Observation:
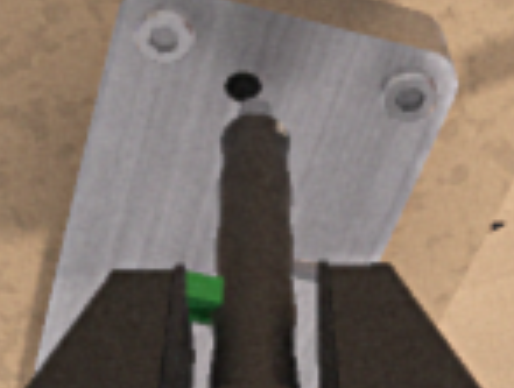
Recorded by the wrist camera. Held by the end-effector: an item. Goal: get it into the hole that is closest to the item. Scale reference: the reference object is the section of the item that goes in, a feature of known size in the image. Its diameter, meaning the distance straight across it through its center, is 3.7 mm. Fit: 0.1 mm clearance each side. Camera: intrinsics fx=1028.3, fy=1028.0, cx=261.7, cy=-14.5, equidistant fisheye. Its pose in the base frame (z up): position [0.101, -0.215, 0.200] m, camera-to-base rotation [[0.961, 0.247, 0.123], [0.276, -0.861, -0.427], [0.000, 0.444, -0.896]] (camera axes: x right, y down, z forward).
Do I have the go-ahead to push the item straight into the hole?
Not yet. Move the item 1.4 mm left and 0.6 mm towards the camera. Then guide it straight in.

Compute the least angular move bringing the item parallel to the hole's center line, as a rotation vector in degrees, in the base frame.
[0, 0, 0]

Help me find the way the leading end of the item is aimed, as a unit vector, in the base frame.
[0.00, 0.01, -1.00]

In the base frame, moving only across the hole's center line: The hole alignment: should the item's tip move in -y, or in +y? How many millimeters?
+y, 0.3 mm

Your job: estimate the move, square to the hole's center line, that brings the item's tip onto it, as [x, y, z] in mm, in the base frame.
[-1.5, 0.3, 0.0]

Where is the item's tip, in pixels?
x=255, y=111

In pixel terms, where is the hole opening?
x=243, y=87

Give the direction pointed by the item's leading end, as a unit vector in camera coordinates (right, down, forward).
[0.00, -0.45, 0.89]

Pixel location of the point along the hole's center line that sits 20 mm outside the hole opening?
x=239, y=198

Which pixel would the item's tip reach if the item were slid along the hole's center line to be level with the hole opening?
x=255, y=92

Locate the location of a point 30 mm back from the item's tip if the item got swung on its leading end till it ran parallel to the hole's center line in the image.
x=253, y=304
